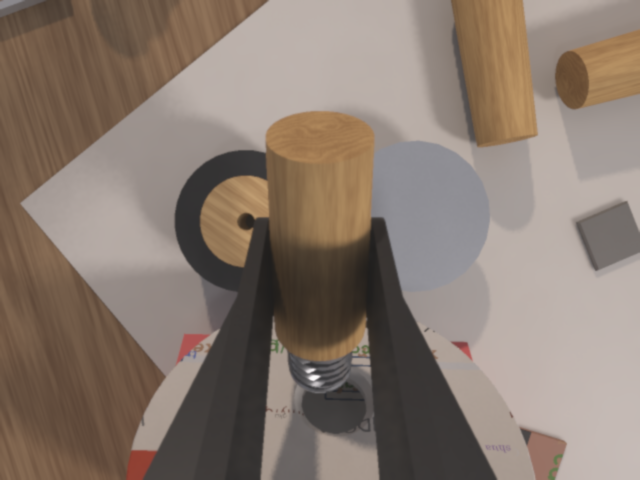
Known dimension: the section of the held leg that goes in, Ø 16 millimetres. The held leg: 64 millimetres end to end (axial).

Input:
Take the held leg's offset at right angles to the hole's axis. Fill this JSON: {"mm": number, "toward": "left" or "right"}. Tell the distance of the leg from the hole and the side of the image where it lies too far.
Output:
{"mm": 4.4, "toward": "left"}

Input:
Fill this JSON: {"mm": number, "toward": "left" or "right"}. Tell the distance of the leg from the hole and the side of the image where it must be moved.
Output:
{"mm": 4.4, "toward": "right"}

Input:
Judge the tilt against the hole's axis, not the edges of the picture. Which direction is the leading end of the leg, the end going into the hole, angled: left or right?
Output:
right

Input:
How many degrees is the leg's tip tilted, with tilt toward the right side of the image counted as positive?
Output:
2.4°

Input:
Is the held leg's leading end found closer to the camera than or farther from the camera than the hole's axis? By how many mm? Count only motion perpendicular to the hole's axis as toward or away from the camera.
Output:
3.2 mm farther

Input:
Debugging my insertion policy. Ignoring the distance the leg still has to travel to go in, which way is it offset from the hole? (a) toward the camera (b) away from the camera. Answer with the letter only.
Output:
b

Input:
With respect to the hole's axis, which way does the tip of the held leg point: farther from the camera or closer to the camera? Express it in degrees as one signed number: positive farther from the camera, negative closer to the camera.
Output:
0.3
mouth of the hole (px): x=334, y=398
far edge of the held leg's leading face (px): x=322, y=343
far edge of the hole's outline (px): x=336, y=370
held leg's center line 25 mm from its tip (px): x=320, y=297
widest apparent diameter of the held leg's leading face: 58 px
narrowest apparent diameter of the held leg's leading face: 49 px
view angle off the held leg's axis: 35.3°
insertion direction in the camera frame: [-0.04, 0.76, 0.64]

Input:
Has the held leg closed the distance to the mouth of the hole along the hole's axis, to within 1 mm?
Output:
no
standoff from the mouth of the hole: 8.2 mm
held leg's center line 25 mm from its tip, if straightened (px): x=324, y=297
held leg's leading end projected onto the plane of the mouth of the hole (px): x=318, y=385
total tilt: 2.4°
